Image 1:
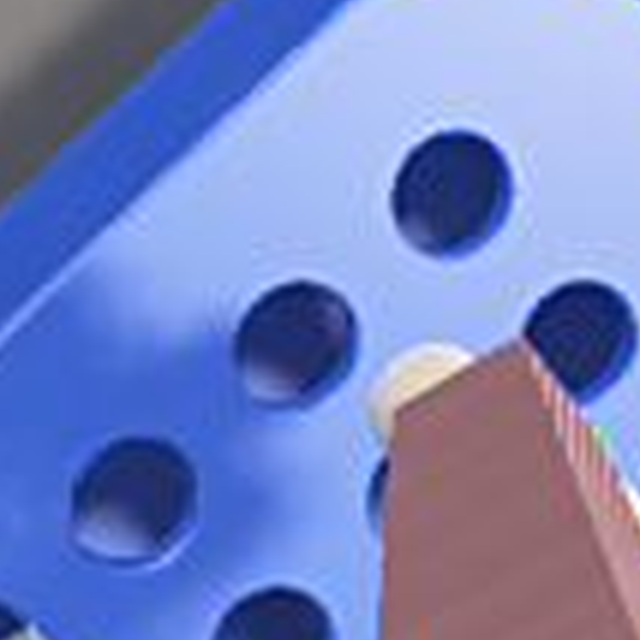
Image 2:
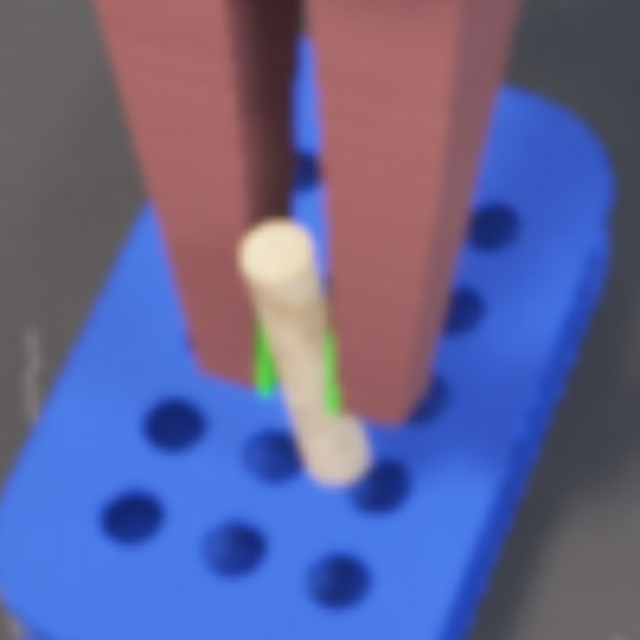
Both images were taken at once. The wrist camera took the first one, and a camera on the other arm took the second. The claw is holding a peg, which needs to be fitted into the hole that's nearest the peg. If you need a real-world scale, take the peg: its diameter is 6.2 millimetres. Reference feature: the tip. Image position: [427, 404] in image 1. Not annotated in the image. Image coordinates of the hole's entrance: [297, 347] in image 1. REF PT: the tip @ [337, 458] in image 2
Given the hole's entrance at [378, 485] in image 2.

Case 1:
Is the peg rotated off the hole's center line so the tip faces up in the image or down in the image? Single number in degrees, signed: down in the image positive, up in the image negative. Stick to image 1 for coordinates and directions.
-5.6
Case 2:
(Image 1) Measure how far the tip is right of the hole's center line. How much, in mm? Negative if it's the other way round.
4
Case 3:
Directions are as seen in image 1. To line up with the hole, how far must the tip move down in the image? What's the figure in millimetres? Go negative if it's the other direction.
-1
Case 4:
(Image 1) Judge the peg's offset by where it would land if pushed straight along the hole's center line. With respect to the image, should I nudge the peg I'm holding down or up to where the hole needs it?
up
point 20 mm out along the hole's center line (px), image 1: [447, 472]
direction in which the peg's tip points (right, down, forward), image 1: [-0.37, -0.14, 0.92]
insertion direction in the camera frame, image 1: [-0.32, -0.04, 0.95]
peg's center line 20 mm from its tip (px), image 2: [305, 349]
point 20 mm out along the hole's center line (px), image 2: [369, 390]
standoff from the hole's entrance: 8 mm
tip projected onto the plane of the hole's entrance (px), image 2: [342, 496]
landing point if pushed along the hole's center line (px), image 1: [366, 356]
